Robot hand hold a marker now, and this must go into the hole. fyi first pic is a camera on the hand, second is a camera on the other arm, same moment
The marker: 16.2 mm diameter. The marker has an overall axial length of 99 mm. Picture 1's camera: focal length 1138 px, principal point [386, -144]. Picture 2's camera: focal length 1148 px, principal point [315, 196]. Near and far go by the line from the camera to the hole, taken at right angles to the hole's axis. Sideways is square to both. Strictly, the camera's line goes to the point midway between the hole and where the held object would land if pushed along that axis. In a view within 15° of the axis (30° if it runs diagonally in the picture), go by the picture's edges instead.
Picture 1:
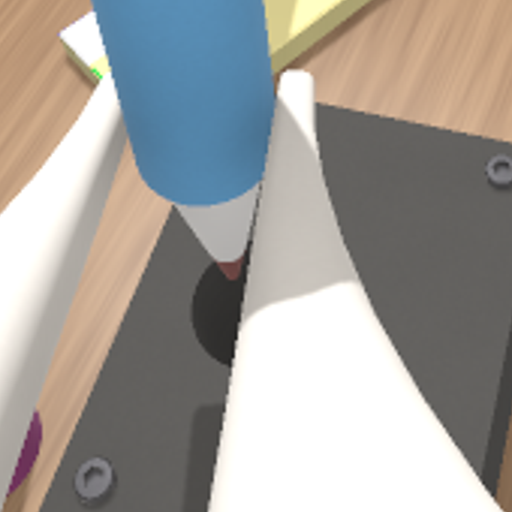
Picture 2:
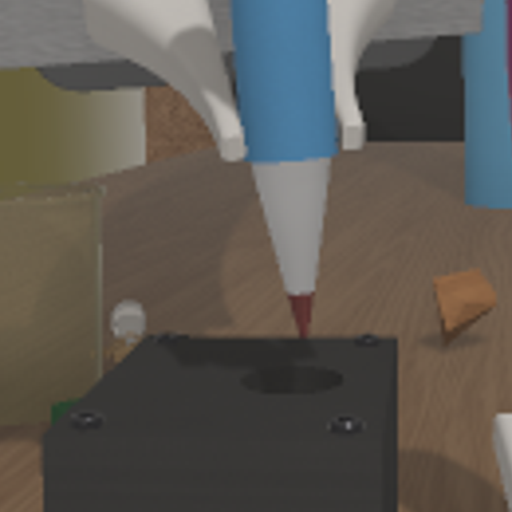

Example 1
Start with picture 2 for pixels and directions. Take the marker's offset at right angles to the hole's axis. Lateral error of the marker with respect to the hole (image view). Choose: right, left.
Right

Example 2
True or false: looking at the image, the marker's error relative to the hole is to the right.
True

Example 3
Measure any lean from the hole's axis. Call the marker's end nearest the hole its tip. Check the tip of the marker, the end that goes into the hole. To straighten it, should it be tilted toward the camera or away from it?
Toward the camera

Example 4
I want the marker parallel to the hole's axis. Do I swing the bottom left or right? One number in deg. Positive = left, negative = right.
3

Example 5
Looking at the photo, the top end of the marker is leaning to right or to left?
left
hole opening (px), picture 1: [257, 302]
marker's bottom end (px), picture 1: [232, 274]
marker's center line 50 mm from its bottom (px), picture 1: [187, 38]
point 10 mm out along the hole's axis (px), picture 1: [246, 268]
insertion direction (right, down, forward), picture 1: [0.06, 0.71, 0.70]
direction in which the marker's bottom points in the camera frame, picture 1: [0.00, 0.73, 0.68]
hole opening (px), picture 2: [292, 379]
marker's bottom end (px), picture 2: [303, 334]
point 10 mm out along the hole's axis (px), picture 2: [291, 323]
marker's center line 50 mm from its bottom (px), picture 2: [282, 45]
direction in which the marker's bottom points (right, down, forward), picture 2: [0.07, 0.99, 0.15]
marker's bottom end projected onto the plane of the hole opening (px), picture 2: [304, 379]
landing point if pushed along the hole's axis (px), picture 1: [241, 300]

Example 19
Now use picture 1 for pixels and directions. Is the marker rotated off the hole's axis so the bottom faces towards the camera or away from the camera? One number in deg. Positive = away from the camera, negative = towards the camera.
0
